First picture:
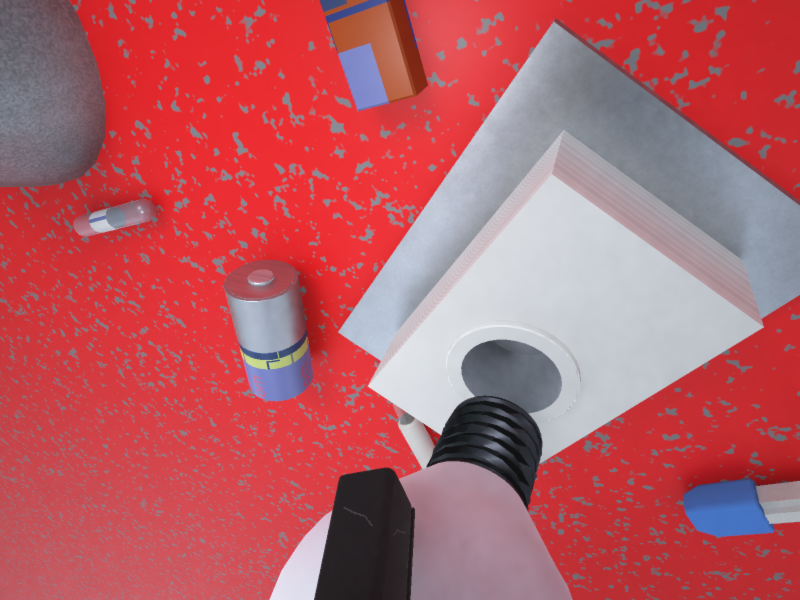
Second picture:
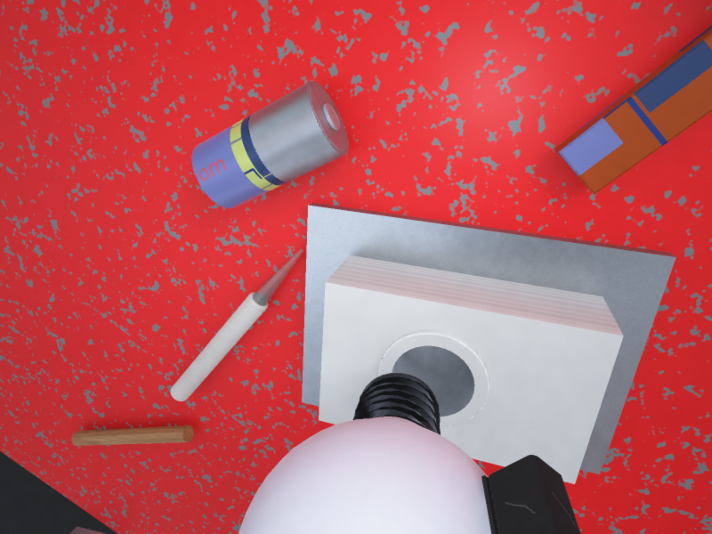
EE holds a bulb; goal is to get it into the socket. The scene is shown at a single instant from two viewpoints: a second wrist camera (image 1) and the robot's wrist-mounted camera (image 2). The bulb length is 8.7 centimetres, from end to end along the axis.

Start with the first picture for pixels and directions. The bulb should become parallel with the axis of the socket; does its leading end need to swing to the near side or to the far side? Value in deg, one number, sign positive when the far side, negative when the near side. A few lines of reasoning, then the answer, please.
Leading end at (495, 432)
30 mm back along its center line: (464, 519)
If it were straight, that would be at (470, 533)
The difference has a component of 10.3 px to the near side
At about 2.36 px/mm, that's 10.3 / 2.36 = 4.4 mm
Its back end leans asin(4.4 / 30) = 8° that way, so its leading end points to the far side
Final answer: -8
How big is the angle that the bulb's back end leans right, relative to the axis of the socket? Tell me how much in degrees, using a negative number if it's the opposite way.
-3
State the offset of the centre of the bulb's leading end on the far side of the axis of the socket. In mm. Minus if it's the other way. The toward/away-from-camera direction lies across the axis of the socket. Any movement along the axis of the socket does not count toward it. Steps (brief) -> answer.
The first picture: leading end at (495, 432), socket at (509, 378)
The second picture: leading end at (398, 407), socket at (432, 382)
Let g be the gap along the axis, d the offset away from the first picture's camera, and s the offset to the right in the first picture
s ≈ -0.4 mm
In the first picture it looks 15.1 mm out along the axis: 0.7 g + 0.71 d = 15.1
In the second picture it looks -8.6 mm across the axis (right is positive): -0.87 d + 0.49 s = -8.6
Solving: g = 11.8 mm, d = 9.7 mm
Final answer: 9.7
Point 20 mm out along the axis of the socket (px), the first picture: (496, 434)
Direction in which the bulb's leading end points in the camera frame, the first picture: [0.37, -0.44, 0.82]
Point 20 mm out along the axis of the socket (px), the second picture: (424, 420)
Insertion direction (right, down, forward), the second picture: [0.27, -0.34, 0.90]
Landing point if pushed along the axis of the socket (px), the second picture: (404, 386)
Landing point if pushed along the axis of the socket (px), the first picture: (502, 401)
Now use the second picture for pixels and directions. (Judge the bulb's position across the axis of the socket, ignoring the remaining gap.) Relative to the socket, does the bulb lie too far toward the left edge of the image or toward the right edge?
It lies too far toward the left edge.
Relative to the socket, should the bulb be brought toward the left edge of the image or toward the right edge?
It should be brought toward the right edge.
